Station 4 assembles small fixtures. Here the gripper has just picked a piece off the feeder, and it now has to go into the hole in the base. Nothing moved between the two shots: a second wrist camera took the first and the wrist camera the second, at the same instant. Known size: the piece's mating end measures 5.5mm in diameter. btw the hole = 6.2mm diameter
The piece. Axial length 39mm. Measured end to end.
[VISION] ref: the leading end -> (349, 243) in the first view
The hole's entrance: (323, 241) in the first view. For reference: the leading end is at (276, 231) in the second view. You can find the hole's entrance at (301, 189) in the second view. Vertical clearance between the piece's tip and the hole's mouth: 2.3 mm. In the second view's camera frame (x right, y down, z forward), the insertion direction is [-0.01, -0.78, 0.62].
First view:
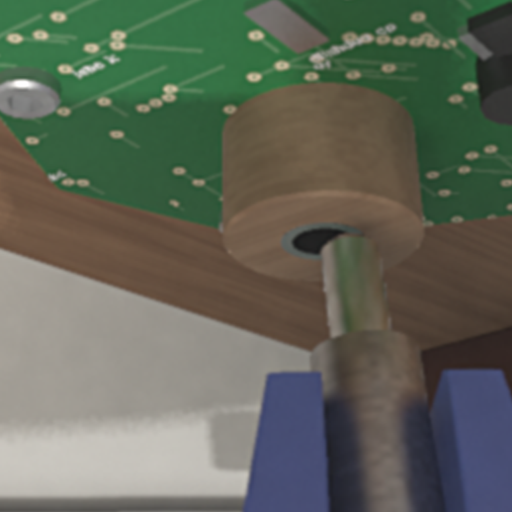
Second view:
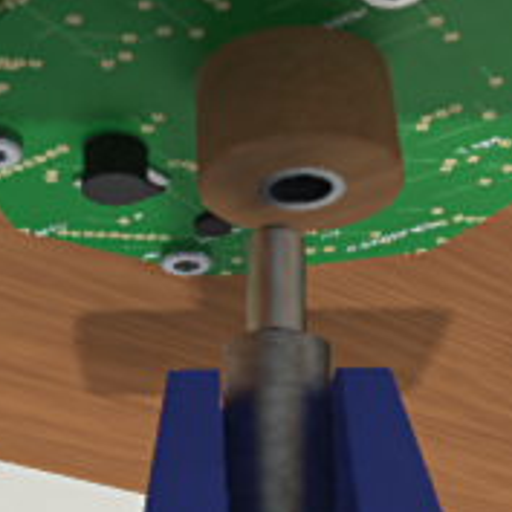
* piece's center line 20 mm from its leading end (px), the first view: (378, 457)
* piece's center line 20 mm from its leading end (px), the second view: (277, 449)
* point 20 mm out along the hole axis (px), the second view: (321, 401)
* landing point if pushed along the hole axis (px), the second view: (274, 209)
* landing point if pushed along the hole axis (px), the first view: (347, 221)

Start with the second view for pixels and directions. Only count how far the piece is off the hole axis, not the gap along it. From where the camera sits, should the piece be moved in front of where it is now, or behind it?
in front

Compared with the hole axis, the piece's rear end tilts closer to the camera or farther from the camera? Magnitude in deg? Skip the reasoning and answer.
farther, 4°

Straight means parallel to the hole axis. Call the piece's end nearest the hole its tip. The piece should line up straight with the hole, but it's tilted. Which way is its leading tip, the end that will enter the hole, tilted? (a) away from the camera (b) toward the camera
b

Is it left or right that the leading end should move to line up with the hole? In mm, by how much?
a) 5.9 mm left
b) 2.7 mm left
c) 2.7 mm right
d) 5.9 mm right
c

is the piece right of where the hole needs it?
no

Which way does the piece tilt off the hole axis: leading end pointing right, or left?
right

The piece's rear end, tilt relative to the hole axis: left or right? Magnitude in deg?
left, 4°
